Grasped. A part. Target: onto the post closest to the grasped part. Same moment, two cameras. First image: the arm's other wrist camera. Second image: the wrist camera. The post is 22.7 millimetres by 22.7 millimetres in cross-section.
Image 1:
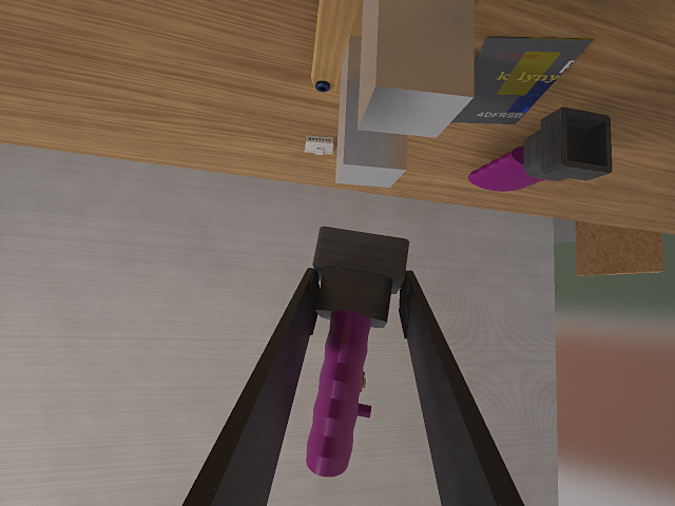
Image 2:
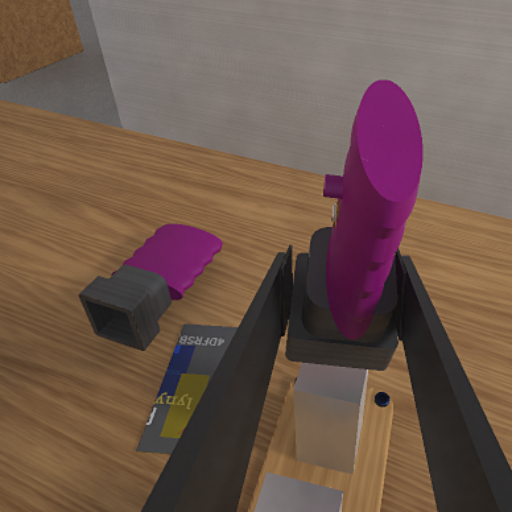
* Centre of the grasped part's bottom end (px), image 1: (363, 245)
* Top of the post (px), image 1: (368, 176)
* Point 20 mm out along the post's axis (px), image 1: (366, 228)
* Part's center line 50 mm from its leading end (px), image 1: (340, 386)
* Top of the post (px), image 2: (333, 368)
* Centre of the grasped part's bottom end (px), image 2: (337, 321)
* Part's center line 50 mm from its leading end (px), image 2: (368, 209)
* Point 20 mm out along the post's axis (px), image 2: (334, 331)
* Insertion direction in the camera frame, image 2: [0.00, 0.78, 0.62]
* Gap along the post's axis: 27 mm
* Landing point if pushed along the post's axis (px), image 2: (335, 373)
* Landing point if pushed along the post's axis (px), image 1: (366, 175)

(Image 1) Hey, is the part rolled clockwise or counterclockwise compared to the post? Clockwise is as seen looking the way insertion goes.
Counterclockwise

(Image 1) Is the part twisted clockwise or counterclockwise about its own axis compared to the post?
Counterclockwise

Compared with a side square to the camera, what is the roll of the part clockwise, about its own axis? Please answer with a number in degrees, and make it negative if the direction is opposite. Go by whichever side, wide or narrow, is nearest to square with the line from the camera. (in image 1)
-2

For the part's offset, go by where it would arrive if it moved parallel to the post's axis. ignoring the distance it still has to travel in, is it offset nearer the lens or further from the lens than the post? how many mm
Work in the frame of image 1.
nearer the lens, 2 mm

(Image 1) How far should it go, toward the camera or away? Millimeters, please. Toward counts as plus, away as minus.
-2 mm

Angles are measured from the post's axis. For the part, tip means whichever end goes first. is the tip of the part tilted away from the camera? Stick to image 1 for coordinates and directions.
yes
